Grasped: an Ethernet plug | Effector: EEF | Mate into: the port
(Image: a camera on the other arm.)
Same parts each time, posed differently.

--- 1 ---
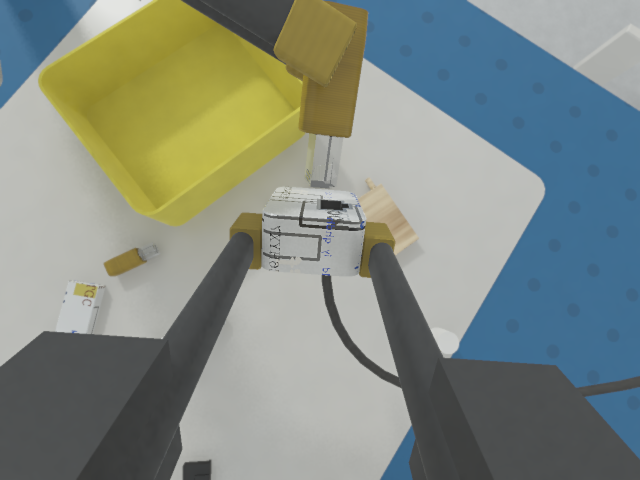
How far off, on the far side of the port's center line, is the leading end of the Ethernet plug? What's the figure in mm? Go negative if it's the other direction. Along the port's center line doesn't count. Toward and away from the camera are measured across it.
-2.5
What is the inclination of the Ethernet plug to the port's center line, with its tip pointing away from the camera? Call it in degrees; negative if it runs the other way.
0
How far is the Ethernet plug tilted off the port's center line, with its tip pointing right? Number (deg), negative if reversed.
-3
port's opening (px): (331, 204)
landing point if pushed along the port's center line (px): (315, 205)

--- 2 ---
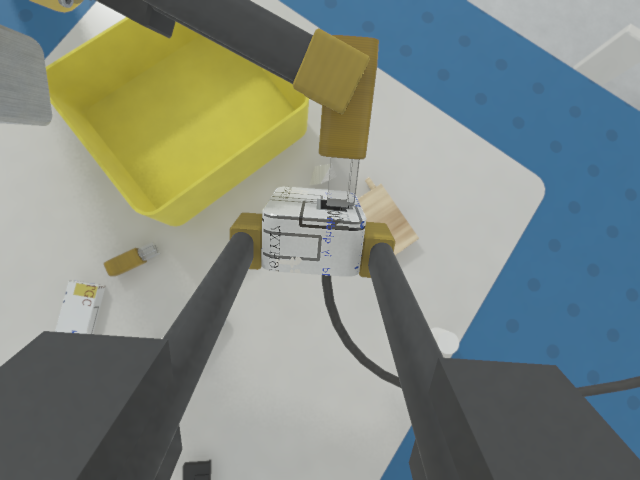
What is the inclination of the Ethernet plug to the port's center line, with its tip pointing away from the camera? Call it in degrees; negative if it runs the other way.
0
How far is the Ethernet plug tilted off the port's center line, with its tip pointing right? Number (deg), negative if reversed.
0
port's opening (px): (331, 204)
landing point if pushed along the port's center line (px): (336, 205)

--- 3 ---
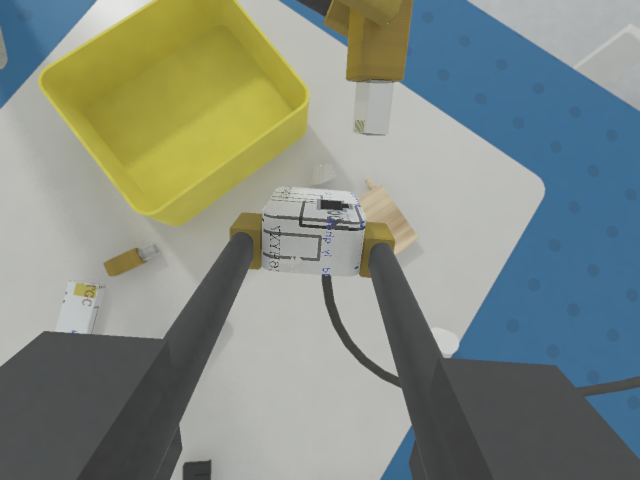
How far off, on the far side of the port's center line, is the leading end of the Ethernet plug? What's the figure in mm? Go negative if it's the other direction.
+4.0
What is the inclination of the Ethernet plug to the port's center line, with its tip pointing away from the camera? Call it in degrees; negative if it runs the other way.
+1
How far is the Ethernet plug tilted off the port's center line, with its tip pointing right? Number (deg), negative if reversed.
+2
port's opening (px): (331, 204)
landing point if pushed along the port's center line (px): (359, 204)

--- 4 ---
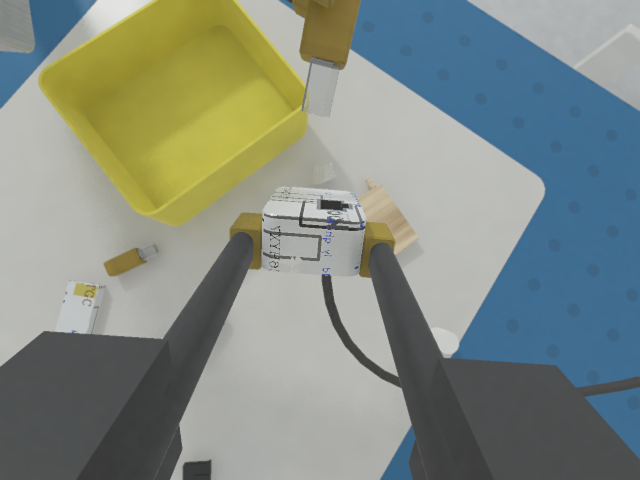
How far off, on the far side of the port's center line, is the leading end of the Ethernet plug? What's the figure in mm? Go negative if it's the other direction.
+7.7
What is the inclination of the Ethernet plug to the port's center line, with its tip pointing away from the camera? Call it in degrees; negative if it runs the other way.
0
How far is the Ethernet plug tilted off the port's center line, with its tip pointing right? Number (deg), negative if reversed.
-8
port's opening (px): (331, 204)
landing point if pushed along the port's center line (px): (306, 197)

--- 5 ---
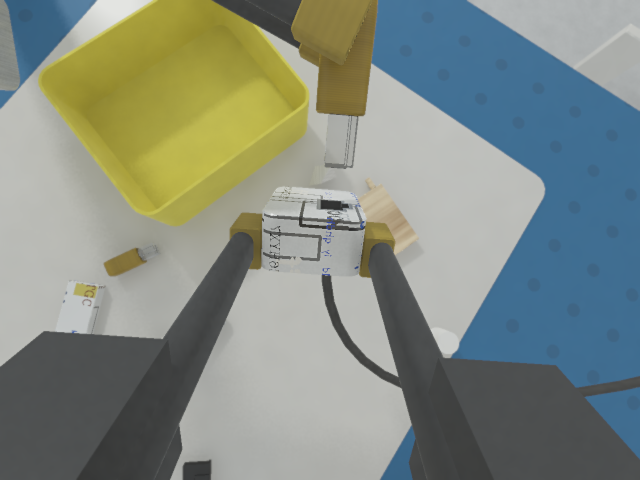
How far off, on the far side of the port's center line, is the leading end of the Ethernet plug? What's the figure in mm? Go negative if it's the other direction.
0.0
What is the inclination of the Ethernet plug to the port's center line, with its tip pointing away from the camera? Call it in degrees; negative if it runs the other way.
0
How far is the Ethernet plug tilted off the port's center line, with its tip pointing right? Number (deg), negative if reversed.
0
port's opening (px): (331, 204)
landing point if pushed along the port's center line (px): (331, 204)

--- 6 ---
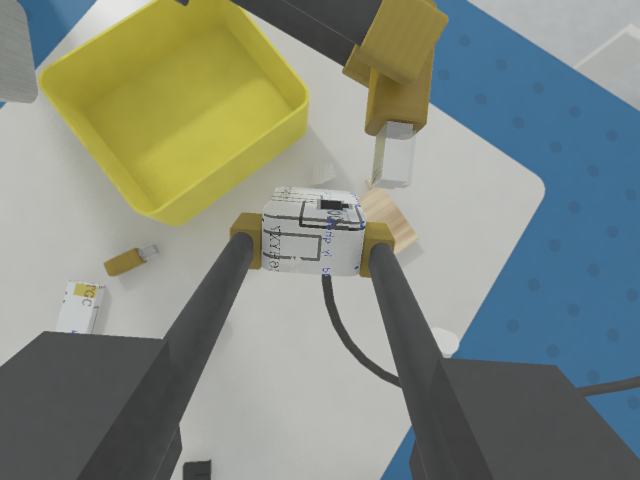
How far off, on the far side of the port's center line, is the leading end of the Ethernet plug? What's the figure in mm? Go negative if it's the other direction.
-14.9
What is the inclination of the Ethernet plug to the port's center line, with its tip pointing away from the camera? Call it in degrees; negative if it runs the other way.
-21
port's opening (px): (331, 204)
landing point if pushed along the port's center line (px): (381, 223)

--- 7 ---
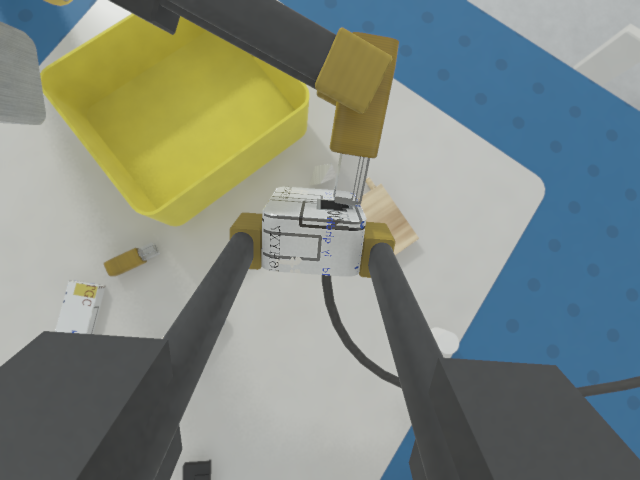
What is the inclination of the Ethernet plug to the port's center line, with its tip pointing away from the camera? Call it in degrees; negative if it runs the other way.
-2
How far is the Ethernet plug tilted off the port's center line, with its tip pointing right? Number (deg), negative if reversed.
-4
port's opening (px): (331, 204)
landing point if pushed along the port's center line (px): (342, 205)

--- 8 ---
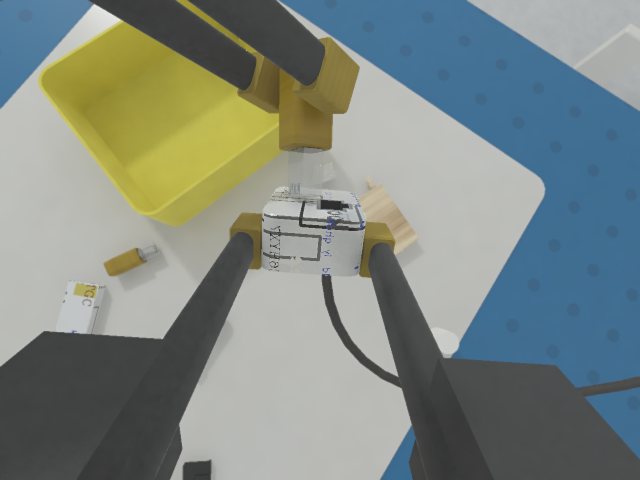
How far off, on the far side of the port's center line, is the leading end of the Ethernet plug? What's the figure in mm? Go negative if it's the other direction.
+2.0
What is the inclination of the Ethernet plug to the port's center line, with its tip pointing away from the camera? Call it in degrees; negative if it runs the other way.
-13
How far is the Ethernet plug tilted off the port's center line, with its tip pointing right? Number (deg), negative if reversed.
+3
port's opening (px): (331, 204)
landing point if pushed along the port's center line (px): (303, 201)
